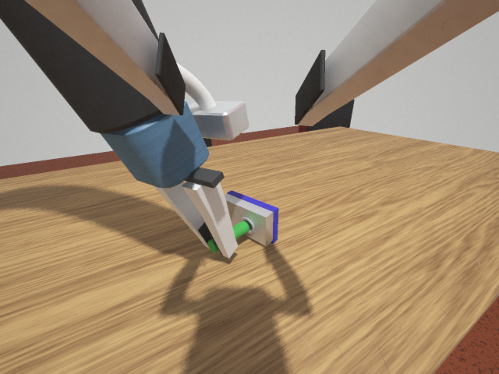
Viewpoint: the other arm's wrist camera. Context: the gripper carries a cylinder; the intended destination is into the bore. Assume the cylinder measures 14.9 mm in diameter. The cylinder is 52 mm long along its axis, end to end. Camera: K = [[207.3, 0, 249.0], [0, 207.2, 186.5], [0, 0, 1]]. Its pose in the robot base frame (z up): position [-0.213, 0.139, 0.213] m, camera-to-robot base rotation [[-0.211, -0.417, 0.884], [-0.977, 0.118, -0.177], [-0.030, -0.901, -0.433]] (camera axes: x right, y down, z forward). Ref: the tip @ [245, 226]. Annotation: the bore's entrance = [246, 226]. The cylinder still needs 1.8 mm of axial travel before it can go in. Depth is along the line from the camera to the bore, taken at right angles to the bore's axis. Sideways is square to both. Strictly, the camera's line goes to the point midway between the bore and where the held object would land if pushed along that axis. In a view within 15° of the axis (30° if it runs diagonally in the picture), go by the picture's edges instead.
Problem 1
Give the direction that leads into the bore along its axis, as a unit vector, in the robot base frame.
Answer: [0.61, -0.80, 0.00]
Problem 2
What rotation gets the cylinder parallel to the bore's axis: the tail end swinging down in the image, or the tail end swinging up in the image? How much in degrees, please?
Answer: down, 4°
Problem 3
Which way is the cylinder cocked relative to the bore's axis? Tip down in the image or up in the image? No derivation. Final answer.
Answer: down
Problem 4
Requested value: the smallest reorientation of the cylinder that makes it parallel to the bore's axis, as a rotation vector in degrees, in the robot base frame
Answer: [0, 0, 5]
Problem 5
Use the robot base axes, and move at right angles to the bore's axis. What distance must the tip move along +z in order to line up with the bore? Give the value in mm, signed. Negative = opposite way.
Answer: -1.1
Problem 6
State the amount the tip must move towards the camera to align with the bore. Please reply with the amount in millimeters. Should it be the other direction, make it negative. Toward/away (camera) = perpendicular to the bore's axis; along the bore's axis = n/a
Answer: -0.8
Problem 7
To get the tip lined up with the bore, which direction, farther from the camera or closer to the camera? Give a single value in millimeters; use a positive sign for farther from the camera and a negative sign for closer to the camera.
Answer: 0.8
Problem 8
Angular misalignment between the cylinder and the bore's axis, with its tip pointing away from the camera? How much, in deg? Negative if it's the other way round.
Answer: -3
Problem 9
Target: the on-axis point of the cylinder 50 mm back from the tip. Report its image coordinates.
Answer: [212, 246]
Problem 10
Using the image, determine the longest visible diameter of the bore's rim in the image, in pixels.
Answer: 12 px
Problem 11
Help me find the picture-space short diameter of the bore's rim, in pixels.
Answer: 7 px
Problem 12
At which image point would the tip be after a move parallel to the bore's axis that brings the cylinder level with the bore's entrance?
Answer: [246, 225]
